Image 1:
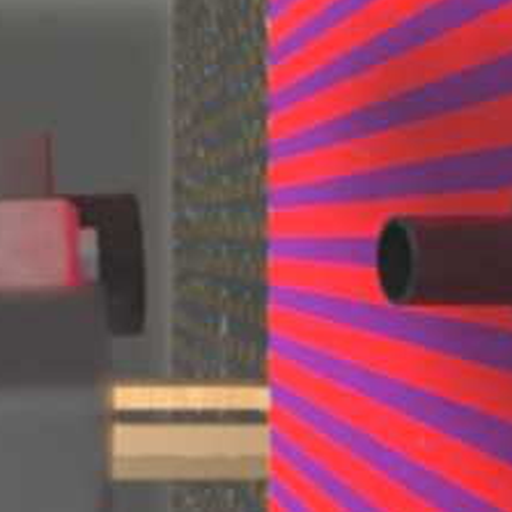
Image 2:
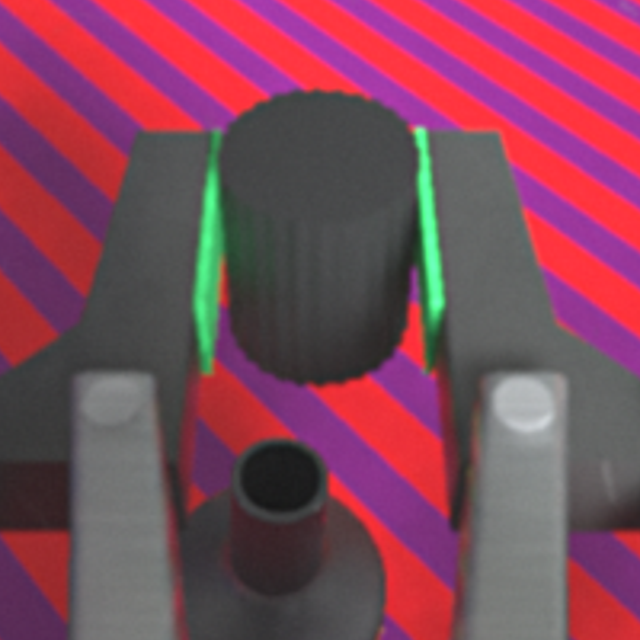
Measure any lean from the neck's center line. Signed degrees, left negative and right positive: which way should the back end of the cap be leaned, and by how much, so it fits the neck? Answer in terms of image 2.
+4°
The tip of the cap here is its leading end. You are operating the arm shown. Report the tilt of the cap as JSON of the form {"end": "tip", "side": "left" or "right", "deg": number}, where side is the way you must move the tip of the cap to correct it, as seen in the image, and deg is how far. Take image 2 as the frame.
{"end": "tip", "side": "left", "deg": 4}
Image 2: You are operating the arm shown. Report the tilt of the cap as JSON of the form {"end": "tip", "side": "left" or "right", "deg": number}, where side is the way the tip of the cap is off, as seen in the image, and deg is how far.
{"end": "tip", "side": "right", "deg": 4}
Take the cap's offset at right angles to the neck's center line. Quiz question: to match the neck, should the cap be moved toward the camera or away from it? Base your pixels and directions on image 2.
Away from it
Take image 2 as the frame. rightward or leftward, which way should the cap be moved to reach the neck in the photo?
leftward
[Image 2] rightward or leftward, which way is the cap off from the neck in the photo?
rightward
